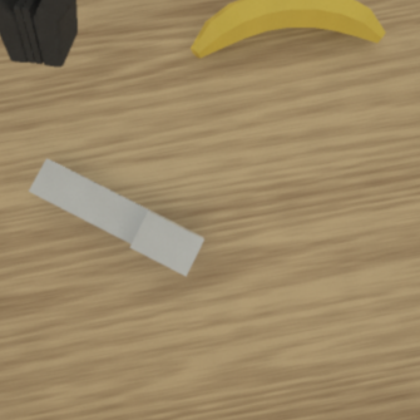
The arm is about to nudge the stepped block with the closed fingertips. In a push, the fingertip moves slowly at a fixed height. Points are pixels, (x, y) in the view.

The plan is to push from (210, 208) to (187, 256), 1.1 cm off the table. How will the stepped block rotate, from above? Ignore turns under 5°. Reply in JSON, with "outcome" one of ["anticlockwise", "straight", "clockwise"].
{"outcome": "clockwise"}
